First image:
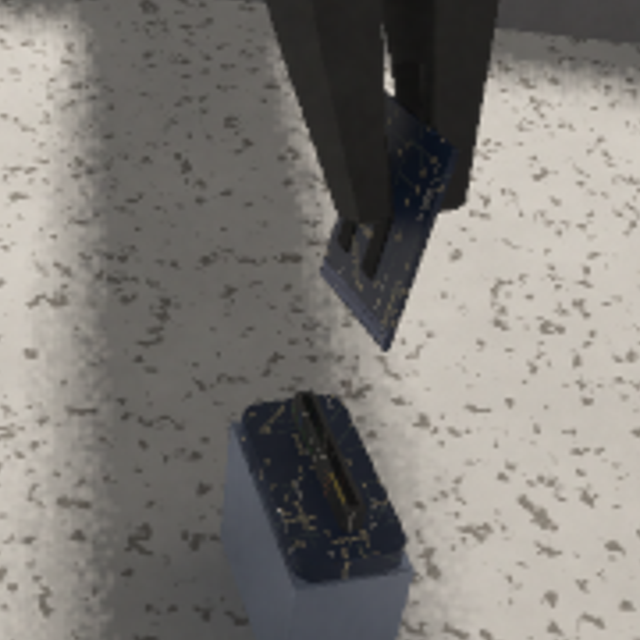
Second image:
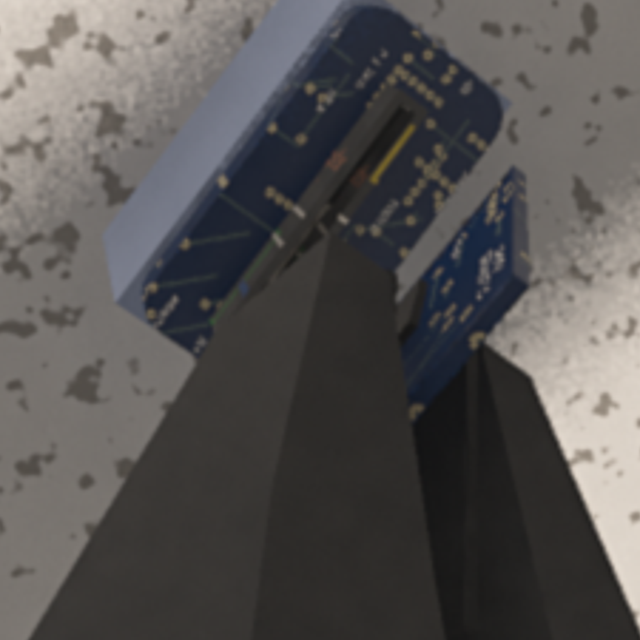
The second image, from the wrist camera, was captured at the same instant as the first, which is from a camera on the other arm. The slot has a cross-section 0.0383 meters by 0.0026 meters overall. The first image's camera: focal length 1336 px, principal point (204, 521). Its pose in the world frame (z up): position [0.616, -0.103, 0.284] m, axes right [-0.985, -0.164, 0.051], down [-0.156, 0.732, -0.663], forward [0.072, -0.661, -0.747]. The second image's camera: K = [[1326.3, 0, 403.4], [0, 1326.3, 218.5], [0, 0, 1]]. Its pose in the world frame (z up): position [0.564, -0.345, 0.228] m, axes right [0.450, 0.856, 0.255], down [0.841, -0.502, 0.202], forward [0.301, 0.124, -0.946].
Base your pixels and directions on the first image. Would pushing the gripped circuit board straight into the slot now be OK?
No. Tilt the gripped circuit board's back end 8° left and 18° toward the camera, pivoting on its leading end. Then push it straight in.
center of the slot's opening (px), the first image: (328, 448)
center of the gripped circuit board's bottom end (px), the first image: (352, 310)
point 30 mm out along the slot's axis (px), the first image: (344, 353)
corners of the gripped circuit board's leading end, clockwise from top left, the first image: (318, 273), (325, 274), (388, 352), (382, 351)
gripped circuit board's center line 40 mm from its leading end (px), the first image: (412, 130)
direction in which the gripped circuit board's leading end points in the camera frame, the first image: [-0.24, 0.82, 0.52]
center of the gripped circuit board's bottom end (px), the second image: (404, 306)
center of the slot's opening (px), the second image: (322, 223)
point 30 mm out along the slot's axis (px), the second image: (375, 278)
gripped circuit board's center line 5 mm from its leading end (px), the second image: (400, 320)
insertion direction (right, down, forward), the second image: [-0.26, -0.20, 0.95]
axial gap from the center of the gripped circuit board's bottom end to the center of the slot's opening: 42 mm
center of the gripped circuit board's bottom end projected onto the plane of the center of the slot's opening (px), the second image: (323, 223)
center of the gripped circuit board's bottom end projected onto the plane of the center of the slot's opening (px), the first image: (328, 448)
